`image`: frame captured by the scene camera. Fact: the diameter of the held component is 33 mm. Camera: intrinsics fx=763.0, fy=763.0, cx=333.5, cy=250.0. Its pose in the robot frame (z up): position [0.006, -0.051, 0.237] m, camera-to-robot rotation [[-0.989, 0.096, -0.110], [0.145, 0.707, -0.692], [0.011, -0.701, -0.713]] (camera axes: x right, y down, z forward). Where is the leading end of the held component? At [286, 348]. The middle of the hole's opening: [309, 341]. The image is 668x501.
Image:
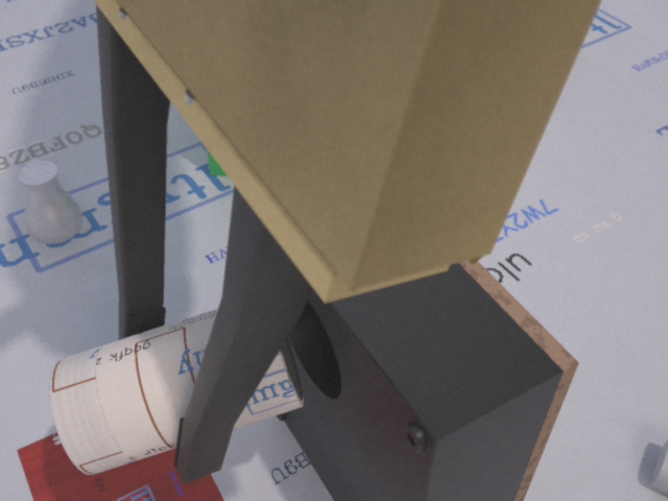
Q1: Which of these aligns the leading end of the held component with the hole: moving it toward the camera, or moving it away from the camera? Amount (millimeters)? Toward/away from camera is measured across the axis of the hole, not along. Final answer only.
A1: Toward, 2.9 mm

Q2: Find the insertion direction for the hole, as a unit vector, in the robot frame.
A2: [-0.92, -0.38, 0.00]

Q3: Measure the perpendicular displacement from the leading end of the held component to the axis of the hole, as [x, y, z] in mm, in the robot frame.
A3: [-0.9, 2.2, 1.8]

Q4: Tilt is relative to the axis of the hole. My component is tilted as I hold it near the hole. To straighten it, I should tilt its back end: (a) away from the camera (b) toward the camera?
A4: b

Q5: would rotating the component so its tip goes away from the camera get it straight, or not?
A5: yes

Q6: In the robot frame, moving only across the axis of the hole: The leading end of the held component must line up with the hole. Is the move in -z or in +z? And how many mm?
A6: +z, 1.8 mm

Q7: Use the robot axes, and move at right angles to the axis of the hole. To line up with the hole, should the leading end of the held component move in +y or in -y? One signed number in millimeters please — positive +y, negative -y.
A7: 2.2

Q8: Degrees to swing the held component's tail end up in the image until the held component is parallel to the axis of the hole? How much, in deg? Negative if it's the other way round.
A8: -7

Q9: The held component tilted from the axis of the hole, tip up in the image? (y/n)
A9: No
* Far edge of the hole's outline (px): [293, 348]
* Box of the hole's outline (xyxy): [280, 284, 341, 399]
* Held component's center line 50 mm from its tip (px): [114, 404]
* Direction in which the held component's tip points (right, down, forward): [0.95, -0.31, 0.00]
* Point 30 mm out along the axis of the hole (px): [209, 387]
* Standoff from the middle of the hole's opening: 6.1 mm
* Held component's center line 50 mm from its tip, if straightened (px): [112, 428]
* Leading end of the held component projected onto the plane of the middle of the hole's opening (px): [305, 339]
